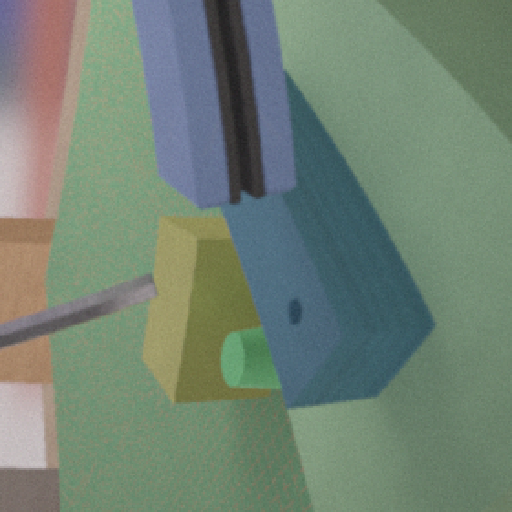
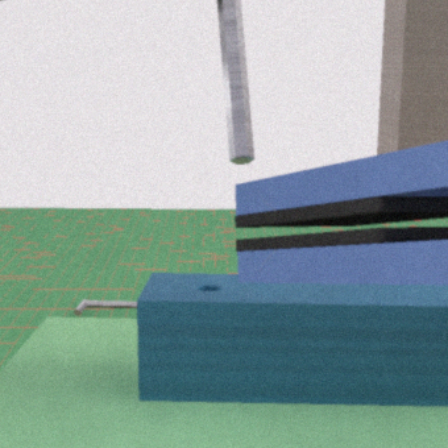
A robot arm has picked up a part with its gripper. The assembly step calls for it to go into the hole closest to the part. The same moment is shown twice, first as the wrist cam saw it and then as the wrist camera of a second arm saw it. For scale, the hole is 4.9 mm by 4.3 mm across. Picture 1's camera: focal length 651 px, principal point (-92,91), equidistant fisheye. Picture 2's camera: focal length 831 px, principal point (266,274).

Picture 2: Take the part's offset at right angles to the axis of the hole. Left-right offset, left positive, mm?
-6 mm

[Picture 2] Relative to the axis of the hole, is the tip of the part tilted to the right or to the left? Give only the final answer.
right

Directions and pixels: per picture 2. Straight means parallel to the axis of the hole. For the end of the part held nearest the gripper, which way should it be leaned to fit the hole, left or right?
right

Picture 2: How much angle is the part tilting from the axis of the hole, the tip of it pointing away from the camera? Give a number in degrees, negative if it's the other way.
-25.7

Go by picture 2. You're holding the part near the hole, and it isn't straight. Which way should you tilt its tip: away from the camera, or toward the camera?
away

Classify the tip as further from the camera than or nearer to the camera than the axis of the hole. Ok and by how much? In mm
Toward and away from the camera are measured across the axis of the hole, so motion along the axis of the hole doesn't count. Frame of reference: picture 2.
nearer, 1 mm

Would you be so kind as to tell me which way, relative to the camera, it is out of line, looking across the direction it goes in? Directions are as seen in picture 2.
Toward the camera

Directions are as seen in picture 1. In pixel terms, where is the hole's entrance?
(294,312)

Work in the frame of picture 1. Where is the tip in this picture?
(154,284)

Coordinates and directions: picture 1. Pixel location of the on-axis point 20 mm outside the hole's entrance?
(182,316)

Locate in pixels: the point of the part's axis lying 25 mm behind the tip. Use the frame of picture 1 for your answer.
(6,335)

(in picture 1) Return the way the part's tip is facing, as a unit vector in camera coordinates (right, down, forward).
[0.91, -0.36, -0.22]

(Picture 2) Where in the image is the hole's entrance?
(209,287)

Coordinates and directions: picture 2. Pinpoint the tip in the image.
(242,161)

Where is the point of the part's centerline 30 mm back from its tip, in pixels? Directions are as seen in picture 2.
(229,7)

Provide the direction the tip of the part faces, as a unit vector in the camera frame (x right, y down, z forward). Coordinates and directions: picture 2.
[0.08, 0.98, -0.19]

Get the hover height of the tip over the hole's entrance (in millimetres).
24 mm

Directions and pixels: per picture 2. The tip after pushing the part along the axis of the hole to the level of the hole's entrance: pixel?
(240,289)

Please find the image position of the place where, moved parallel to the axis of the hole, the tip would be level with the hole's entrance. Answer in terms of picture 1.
(285,282)

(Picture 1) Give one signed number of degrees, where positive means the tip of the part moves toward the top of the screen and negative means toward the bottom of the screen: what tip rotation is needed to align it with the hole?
-20.4

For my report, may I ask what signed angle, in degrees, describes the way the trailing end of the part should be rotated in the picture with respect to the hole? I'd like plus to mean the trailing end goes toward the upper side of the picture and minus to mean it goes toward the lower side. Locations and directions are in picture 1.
+20.4°
